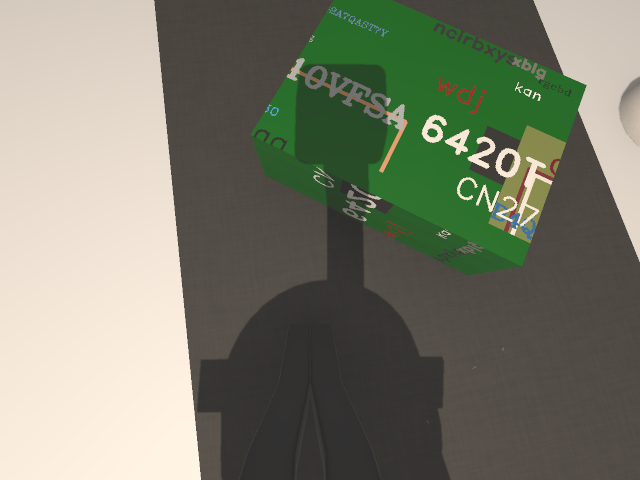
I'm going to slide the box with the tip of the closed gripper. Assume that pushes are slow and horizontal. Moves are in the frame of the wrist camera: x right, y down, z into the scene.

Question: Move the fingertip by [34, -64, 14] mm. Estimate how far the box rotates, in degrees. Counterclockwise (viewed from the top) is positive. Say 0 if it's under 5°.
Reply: 0

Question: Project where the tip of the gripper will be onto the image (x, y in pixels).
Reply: [381, 192]

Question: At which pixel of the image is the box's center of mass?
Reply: [409, 134]
